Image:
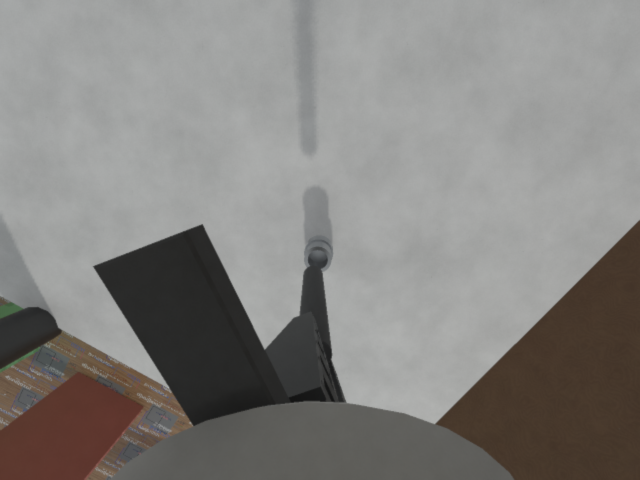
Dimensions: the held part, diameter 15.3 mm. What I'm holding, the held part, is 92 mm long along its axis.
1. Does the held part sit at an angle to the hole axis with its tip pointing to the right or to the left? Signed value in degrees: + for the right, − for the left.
-3.7

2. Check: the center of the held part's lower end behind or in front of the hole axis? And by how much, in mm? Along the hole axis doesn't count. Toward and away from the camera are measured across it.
behind, 1 mm

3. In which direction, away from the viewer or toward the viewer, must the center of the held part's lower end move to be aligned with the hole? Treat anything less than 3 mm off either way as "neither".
neither
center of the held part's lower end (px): (313, 274)
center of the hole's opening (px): (317, 259)
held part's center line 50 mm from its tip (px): (313, 306)
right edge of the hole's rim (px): (327, 261)
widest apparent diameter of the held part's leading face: 20 px
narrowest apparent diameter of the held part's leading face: 18 px
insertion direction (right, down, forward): [0.03, -0.23, 0.97]
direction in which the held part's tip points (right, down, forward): [-0.03, -0.23, 0.97]

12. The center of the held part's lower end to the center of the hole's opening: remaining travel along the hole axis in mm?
Hard to tell at this size: probably 25 to 49 mm. A closer look would settle it.
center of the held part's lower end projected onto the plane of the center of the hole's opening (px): (315, 260)
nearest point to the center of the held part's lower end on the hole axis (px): (315, 274)
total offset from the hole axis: 2 mm
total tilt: 3.7°
